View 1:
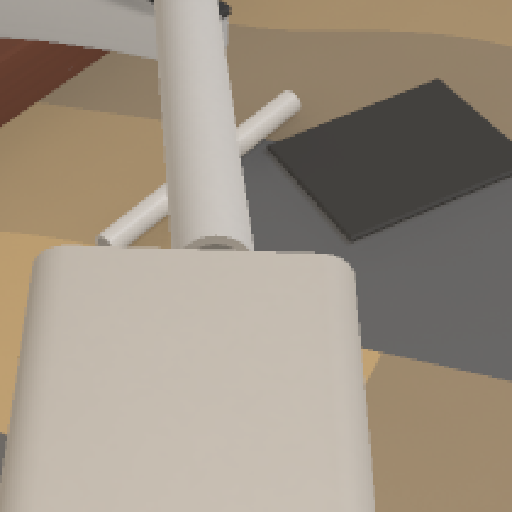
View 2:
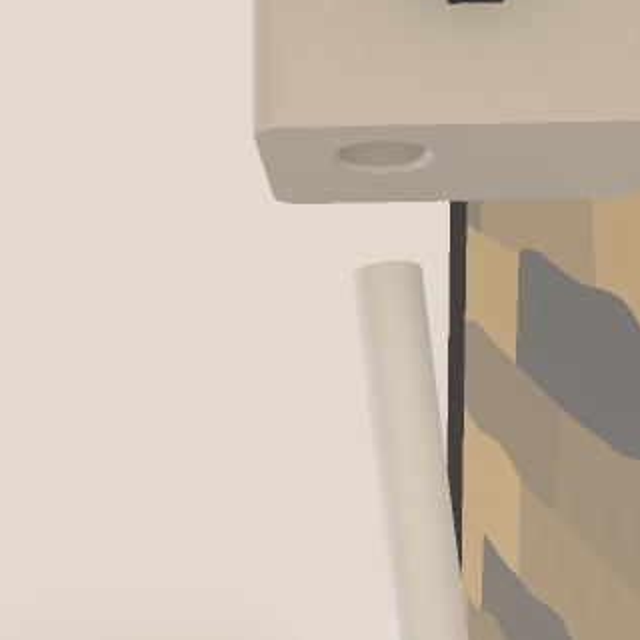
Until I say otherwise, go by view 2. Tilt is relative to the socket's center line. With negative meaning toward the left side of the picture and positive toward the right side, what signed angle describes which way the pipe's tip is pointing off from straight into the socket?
-5°

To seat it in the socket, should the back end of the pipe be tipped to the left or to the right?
left

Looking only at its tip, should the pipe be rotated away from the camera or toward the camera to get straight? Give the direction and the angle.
Toward the camera, 4°

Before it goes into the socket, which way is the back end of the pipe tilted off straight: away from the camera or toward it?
The back end is tilted 4° toward the camera.

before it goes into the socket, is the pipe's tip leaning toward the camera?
no

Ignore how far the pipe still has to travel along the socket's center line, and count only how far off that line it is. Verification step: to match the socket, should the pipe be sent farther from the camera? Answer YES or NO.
NO
